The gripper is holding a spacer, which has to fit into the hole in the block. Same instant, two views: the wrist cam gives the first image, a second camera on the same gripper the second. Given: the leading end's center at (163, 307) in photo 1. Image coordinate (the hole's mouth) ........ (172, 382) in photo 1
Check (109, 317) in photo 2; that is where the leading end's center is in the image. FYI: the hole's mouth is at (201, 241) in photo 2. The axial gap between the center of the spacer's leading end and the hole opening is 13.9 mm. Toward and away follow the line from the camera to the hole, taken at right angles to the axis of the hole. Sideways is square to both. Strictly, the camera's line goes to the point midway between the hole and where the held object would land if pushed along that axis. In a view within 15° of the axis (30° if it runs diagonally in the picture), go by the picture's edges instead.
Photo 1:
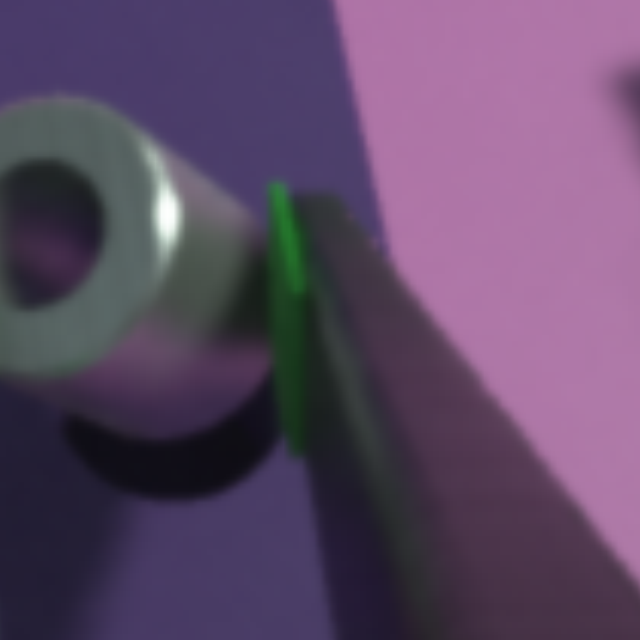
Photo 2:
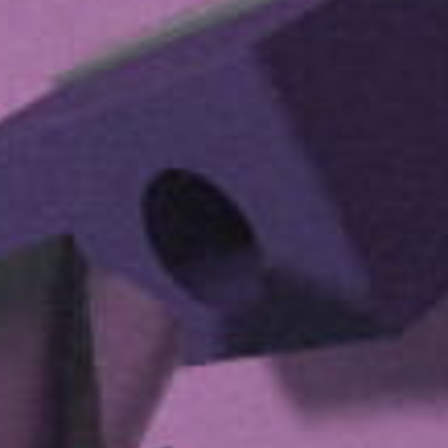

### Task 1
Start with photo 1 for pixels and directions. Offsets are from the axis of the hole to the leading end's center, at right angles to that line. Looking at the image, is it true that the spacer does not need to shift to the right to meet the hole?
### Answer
No

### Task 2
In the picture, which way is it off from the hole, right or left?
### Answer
left

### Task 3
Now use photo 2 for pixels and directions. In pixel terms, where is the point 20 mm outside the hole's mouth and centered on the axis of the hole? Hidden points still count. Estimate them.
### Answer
(59, 341)

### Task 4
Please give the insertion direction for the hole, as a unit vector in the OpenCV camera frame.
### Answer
[0.66, -0.47, 0.58]

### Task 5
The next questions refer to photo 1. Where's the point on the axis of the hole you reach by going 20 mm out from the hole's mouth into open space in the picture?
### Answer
(180, 267)

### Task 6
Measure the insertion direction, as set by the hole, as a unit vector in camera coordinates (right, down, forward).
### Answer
[0.00, 0.53, 0.85]

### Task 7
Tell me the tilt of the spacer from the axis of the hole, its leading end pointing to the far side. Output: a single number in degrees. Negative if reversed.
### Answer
9.9

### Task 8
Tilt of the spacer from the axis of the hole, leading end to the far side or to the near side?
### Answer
far side

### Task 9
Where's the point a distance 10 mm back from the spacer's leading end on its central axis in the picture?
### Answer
(99, 270)

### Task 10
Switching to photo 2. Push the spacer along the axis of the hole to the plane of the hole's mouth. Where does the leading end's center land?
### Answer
(205, 249)

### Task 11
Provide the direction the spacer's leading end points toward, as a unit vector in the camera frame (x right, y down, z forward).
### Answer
[0.37, -0.77, 0.51]

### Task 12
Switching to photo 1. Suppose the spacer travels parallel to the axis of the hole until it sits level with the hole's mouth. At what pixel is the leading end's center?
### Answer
(159, 384)
